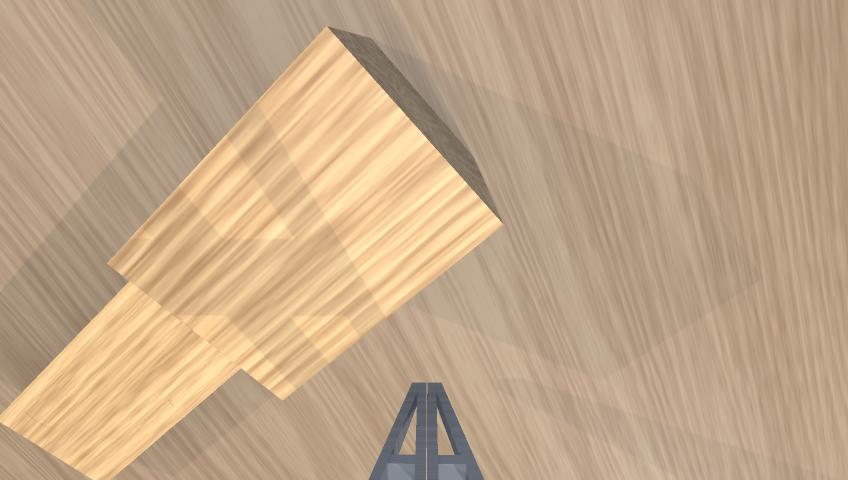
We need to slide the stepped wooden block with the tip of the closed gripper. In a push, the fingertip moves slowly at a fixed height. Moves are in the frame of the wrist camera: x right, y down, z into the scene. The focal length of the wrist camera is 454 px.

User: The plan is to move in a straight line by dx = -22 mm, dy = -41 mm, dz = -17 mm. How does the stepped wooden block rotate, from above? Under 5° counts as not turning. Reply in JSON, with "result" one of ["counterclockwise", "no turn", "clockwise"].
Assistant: {"result": "counterclockwise"}
